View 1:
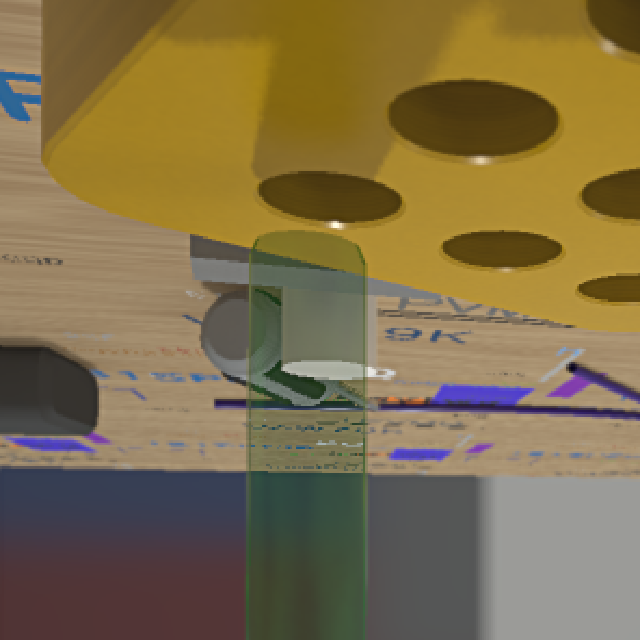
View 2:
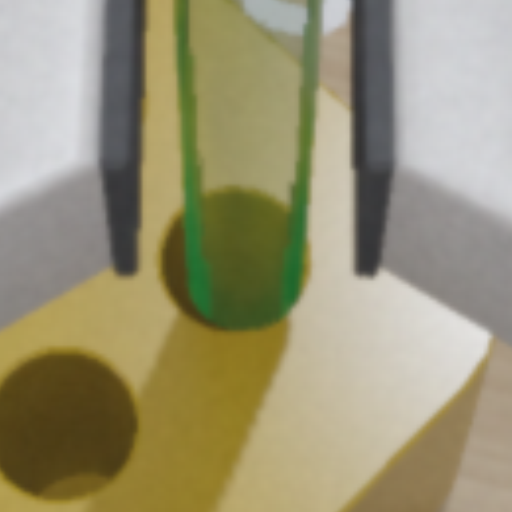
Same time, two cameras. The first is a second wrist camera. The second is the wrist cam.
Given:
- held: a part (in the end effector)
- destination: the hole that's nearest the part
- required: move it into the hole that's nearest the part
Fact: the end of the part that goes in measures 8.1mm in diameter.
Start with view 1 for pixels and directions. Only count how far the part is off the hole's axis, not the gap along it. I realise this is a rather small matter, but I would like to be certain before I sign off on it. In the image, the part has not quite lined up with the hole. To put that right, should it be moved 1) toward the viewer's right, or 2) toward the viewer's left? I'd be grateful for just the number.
1
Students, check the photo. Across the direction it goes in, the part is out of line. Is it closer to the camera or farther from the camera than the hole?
Closer
